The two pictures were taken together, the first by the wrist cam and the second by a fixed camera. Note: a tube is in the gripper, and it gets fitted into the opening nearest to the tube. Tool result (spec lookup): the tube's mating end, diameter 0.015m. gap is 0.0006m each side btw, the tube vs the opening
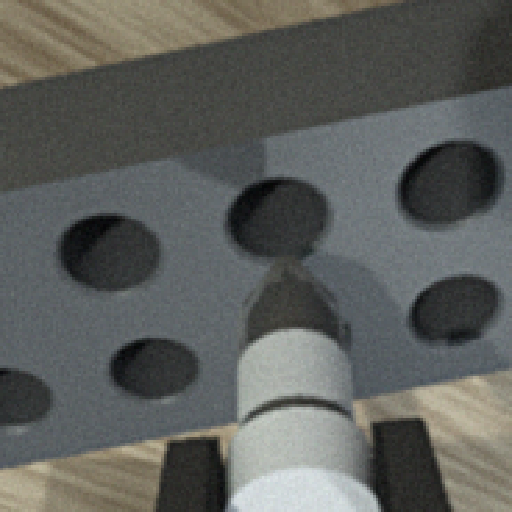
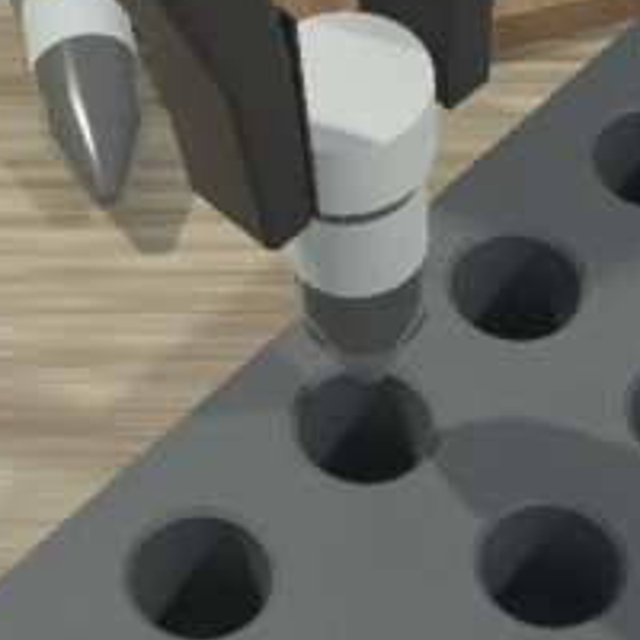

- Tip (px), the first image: [287, 264]
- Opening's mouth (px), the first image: [278, 223]
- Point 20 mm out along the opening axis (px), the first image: [294, 305]
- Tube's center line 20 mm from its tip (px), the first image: [292, 350]
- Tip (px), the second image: [369, 369]
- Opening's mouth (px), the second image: [365, 422]
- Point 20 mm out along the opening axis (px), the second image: [373, 321]
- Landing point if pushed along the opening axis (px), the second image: [366, 421]
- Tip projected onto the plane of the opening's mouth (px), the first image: [279, 222]

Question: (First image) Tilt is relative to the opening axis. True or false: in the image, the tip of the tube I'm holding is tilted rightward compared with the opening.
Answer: True

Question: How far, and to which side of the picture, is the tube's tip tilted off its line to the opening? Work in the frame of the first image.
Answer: 4° to the right

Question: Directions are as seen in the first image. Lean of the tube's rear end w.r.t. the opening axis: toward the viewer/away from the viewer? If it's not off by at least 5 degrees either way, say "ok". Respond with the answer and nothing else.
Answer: ok

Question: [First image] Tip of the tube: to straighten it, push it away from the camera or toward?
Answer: Toward

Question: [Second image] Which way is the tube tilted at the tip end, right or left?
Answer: Right
